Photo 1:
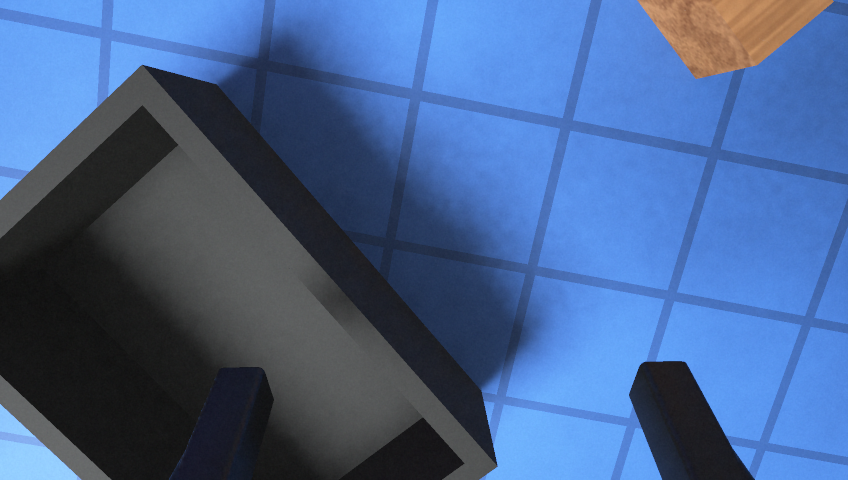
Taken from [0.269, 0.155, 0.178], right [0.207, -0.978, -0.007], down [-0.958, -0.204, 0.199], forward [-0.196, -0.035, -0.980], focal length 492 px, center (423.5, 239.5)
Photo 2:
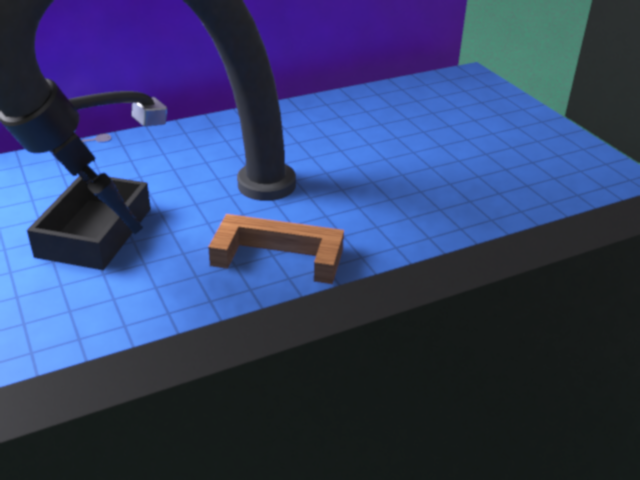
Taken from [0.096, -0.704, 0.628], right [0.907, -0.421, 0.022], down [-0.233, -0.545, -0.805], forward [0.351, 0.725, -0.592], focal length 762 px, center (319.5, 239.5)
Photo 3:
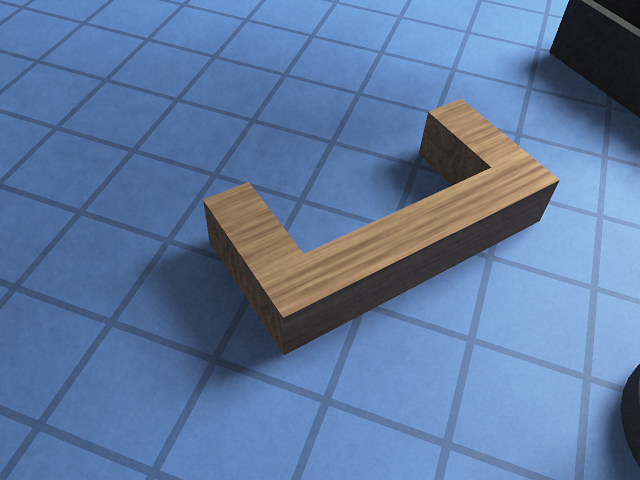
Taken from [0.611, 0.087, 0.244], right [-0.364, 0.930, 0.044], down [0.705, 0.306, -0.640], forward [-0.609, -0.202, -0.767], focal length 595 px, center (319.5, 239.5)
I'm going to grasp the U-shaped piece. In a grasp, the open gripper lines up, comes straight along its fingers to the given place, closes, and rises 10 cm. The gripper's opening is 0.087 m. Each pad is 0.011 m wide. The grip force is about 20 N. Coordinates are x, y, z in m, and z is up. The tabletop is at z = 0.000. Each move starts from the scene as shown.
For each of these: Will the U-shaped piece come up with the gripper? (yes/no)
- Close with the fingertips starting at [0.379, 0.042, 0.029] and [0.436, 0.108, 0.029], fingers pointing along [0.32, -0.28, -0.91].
yes
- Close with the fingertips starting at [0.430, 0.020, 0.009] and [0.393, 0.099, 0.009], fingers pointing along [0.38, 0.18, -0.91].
no
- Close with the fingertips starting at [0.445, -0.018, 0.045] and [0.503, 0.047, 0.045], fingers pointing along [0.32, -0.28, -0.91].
no
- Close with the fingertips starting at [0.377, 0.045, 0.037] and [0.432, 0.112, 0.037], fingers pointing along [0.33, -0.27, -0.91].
no
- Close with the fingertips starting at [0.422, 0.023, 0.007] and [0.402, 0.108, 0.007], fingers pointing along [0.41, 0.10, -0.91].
no
